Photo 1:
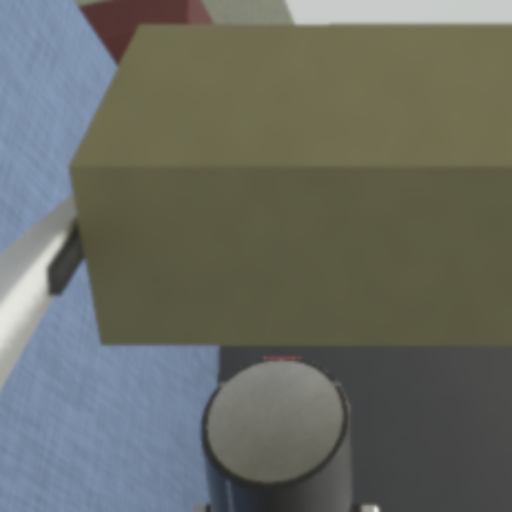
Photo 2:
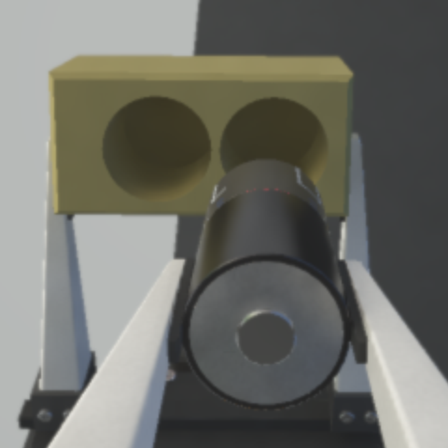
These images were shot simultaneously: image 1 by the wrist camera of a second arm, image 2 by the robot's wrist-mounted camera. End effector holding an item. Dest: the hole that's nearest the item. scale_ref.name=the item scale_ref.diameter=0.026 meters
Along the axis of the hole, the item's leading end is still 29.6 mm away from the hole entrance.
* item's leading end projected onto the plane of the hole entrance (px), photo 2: [264, 174]
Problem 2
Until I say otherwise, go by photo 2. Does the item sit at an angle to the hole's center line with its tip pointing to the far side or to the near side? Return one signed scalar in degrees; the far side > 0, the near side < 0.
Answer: 0.1
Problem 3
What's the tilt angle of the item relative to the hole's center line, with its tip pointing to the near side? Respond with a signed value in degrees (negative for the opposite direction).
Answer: -0.1
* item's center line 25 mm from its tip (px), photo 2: [266, 263]
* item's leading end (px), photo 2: [265, 215]
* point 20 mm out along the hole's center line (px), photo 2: [276, 174]
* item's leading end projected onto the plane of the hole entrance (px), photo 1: [267, 290]
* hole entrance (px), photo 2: [274, 150]
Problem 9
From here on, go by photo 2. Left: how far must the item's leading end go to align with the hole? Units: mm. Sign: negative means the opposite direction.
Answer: -3.0
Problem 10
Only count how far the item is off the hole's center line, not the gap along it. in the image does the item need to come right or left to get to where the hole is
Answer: right
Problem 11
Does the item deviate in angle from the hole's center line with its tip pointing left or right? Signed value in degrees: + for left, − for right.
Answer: -0.8
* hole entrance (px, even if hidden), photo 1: [256, 260]
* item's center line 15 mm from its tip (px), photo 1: [280, 473]
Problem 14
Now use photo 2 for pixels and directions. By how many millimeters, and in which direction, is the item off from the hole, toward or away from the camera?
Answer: 6.3 mm away from the camera
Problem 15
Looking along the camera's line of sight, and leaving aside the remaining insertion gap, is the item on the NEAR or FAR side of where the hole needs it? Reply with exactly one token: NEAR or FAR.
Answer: FAR
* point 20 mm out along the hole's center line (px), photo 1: [262, 346]
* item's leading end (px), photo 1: [275, 416]
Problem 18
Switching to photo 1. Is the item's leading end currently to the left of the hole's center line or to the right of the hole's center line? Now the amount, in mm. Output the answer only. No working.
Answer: 1.5 mm right
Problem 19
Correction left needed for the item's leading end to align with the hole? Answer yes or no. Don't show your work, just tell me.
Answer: yes
